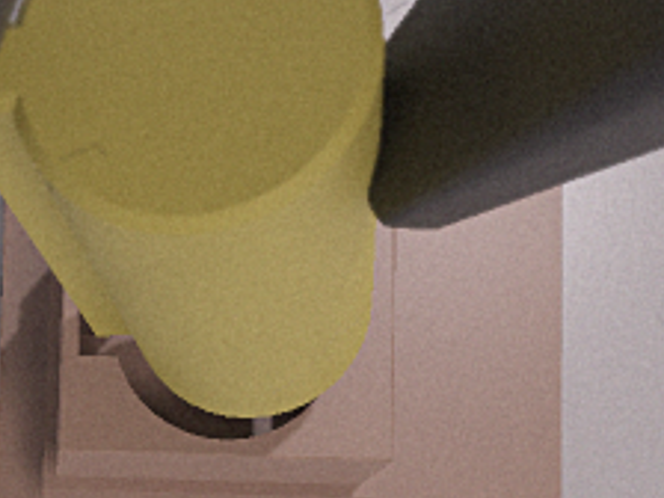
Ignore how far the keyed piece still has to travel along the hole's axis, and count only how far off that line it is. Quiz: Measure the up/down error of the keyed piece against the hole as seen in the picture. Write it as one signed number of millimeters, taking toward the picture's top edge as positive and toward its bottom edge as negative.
+1.0 mm
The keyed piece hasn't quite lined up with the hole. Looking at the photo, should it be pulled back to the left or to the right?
It should be pulled back to the left.
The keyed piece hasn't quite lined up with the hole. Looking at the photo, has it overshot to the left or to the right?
It has overshot to the right.
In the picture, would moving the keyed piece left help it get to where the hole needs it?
Yes
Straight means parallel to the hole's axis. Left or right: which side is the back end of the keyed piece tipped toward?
Left
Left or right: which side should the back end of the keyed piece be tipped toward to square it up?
Right
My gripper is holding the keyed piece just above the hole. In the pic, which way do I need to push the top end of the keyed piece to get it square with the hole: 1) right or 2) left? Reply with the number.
1
